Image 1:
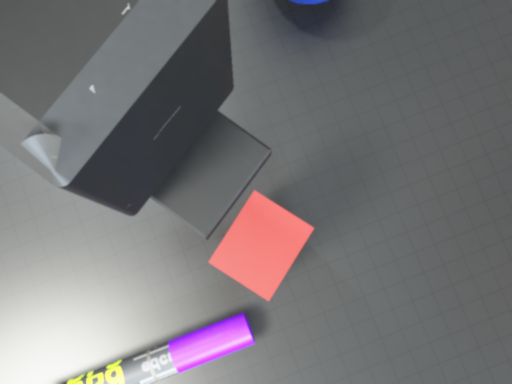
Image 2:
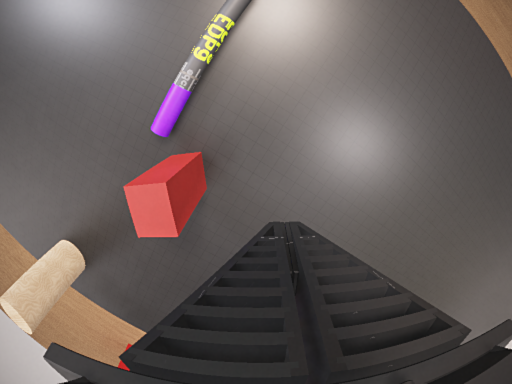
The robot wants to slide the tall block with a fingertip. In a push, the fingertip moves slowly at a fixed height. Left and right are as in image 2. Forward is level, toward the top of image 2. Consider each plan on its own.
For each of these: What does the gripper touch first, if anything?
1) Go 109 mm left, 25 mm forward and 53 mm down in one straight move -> The tall block
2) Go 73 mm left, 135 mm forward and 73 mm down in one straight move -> Nothing
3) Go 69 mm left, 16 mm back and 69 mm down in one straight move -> The tall block
